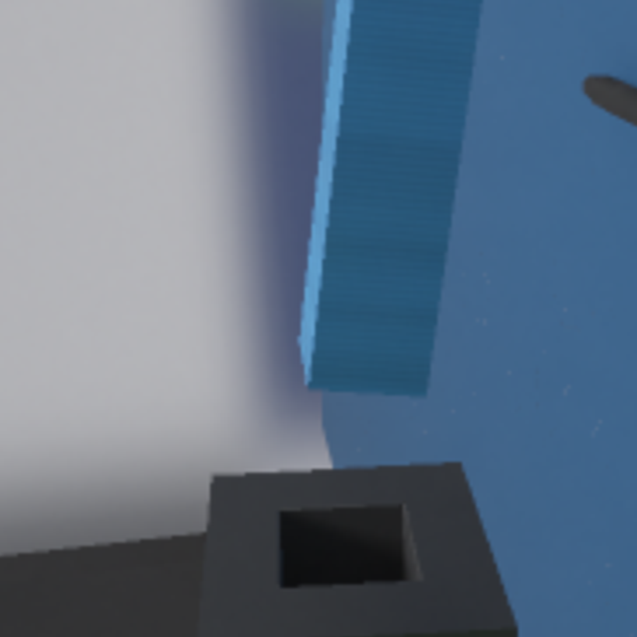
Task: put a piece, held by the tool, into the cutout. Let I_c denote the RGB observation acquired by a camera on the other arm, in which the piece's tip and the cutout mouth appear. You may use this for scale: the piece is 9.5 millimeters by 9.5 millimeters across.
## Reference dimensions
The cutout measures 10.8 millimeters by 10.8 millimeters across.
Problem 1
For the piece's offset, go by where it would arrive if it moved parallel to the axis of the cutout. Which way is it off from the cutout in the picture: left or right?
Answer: Right
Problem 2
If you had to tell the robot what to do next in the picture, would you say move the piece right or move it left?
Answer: I'd say move it left.
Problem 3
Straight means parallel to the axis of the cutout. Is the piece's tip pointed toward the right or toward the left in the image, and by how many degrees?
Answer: Toward the left, 8°
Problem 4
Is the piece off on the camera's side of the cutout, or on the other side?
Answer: the other side
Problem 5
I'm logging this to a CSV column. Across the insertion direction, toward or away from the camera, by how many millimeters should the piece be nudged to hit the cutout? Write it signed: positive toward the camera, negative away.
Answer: 4
